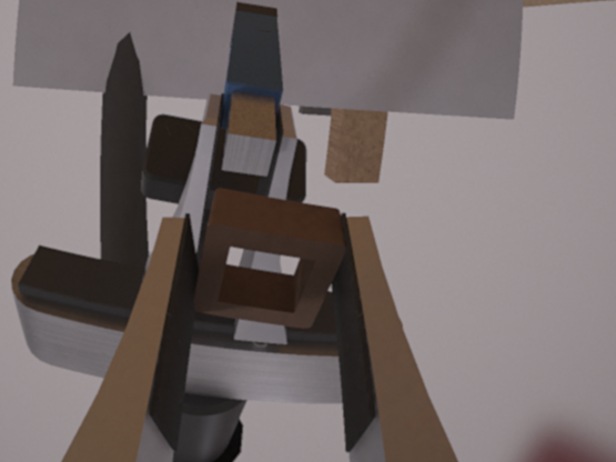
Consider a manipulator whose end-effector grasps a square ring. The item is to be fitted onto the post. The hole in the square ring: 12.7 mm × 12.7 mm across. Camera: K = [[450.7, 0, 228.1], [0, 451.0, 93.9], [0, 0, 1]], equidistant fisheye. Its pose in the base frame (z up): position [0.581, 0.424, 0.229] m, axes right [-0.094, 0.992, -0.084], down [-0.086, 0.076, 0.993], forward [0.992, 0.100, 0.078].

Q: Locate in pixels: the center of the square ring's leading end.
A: [266, 244]
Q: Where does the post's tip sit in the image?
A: [248, 155]
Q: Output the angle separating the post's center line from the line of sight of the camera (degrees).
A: 39 degrees
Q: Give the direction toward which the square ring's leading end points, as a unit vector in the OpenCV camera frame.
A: [0.10, -0.40, 0.91]
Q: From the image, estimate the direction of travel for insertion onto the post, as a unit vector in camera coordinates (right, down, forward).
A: [0.06, -0.52, 0.85]
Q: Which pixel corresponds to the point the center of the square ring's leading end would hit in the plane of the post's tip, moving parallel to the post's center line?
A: [266, 149]
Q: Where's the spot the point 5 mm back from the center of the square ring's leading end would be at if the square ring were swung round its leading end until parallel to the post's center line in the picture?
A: [266, 267]
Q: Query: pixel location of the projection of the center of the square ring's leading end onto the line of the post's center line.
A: [243, 250]
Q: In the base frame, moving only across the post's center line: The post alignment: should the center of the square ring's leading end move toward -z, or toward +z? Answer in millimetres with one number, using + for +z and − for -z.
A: +2
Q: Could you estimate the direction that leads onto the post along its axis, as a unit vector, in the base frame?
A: [0.88, 0.11, -0.45]
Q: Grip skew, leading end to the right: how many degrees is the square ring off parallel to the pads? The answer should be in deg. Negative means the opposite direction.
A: +2
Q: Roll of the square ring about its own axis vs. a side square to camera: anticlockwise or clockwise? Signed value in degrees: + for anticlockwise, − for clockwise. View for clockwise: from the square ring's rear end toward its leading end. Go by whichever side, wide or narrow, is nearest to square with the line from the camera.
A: -10
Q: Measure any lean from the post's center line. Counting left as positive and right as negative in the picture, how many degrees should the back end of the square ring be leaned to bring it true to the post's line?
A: -2°
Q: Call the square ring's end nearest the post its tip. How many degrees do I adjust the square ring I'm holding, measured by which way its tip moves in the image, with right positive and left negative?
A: -2°
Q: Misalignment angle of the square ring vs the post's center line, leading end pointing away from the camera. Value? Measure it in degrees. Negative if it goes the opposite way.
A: +8
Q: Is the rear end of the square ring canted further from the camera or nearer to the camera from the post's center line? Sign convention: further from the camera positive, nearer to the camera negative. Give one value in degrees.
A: -8
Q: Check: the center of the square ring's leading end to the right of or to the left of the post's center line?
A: right
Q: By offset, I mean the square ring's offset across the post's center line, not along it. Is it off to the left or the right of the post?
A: right
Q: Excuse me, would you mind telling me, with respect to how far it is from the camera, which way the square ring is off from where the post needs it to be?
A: Too near the camera
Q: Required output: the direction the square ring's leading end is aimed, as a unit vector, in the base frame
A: [0.93, 0.16, -0.33]
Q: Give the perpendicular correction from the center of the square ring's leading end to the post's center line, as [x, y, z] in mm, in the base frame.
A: [1.4, -3.5, 1.9]
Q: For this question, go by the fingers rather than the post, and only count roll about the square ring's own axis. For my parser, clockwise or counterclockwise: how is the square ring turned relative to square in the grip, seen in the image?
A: clockwise
